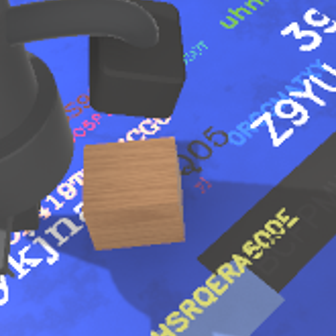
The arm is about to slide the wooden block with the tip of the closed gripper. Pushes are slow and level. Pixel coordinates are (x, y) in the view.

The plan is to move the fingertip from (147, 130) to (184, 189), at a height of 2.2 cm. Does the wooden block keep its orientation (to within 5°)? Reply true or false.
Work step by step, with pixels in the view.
In the view, it goes mostly down.
The center of mass is at (134, 193). Projected to the push's height, it's at (133, 187).
The push's line passes right of the center of mass.
Pushing down, right of the center of mass, turns it clockwise.
Answer: false
